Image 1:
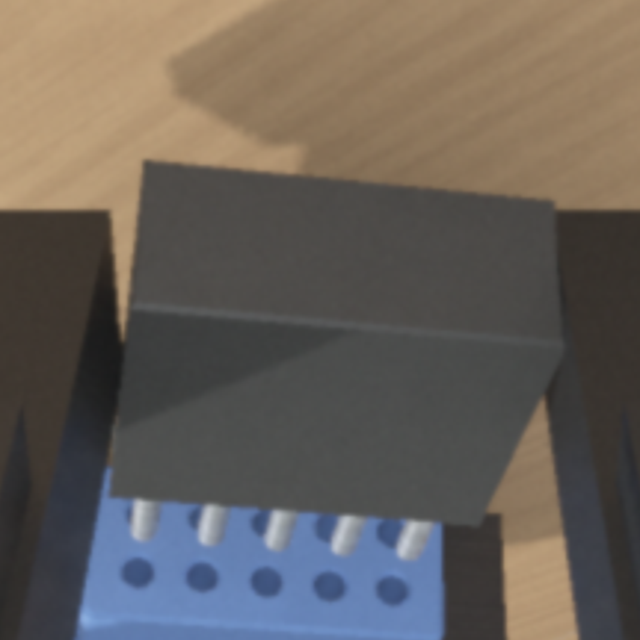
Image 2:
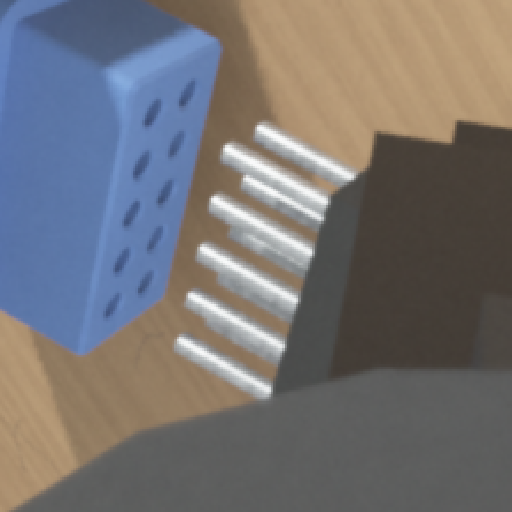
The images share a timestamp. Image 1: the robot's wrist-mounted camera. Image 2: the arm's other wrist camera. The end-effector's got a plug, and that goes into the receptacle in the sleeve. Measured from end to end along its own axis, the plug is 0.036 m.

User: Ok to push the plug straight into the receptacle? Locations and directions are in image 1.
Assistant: Yes. It's lined up and straight, so push it straight in.
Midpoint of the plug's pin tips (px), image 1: (278, 509)
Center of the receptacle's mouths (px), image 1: (267, 550)
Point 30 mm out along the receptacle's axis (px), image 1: (321, 358)
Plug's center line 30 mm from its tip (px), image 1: (338, 300)
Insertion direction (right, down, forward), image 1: [-0.16, 0.57, 0.81]
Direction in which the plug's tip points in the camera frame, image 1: [-0.16, 0.57, 0.81]
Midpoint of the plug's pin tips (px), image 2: (219, 239)
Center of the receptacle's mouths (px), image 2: (151, 203)
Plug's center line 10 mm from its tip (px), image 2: (317, 293)
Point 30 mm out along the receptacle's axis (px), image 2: (447, 366)
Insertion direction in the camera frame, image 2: [-0.87, -0.47, 0.15]
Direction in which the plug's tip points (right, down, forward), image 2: [-0.87, -0.47, 0.15]
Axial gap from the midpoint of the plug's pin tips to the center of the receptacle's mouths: 7.0 mm
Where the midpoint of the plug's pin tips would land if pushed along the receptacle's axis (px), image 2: (152, 202)
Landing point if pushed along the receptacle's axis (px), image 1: (268, 548)
